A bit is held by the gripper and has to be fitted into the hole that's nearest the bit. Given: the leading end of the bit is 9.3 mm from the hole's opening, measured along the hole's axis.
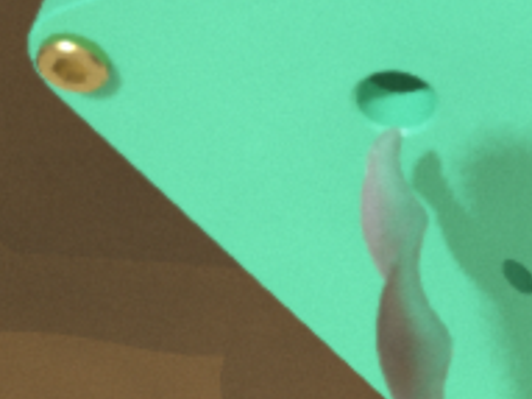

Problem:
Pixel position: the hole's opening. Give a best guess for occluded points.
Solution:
(395, 104)

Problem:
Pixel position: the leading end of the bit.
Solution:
(384, 150)

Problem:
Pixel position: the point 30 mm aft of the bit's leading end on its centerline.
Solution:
(419, 373)

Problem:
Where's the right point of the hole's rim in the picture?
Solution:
(435, 109)

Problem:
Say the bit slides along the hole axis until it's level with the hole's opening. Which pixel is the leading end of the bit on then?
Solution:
(389, 89)

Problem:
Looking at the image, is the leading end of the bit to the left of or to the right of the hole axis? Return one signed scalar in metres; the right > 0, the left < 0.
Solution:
-0.0008

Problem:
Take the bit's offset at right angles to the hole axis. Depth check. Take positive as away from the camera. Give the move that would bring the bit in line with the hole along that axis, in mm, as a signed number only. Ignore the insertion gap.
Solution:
+2.1

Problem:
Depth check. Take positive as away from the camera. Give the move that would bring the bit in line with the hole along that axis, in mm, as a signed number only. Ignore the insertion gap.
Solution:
+2.1

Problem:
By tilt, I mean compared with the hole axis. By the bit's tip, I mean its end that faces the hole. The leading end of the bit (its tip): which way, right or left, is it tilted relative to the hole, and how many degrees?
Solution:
Left, 9°

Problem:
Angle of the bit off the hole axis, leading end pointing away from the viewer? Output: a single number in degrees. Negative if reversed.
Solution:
+8

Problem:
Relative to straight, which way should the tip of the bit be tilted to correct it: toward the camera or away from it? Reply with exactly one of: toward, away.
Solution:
toward
